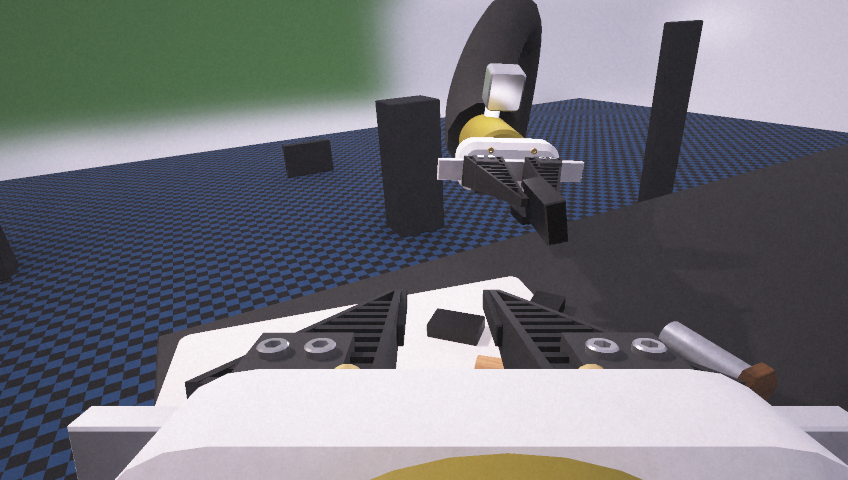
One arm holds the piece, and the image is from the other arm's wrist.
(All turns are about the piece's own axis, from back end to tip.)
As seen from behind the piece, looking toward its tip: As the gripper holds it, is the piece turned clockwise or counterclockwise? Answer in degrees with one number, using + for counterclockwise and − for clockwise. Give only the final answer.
-14
